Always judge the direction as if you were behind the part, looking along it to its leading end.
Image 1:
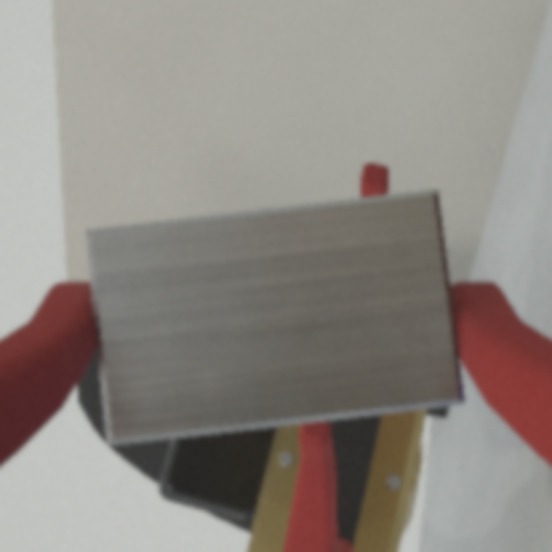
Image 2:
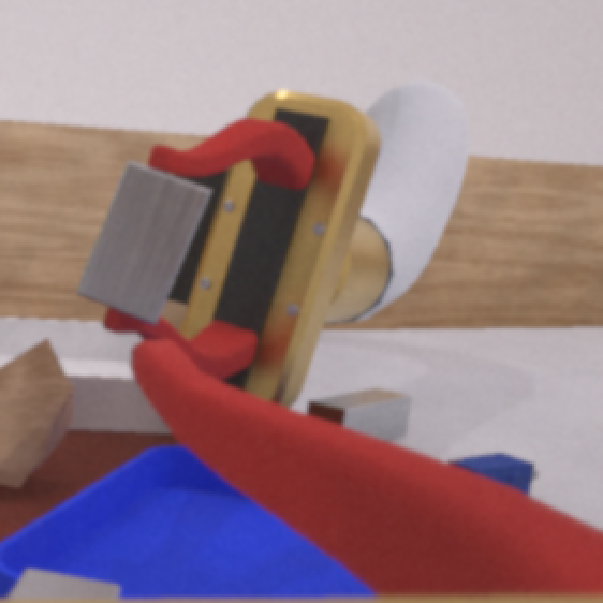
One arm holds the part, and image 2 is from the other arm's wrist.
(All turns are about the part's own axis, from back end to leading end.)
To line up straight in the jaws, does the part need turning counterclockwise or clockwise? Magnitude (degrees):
clockwise, 6°
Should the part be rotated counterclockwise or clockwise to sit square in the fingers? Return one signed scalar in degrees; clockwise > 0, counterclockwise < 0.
6
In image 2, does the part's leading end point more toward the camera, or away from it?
toward
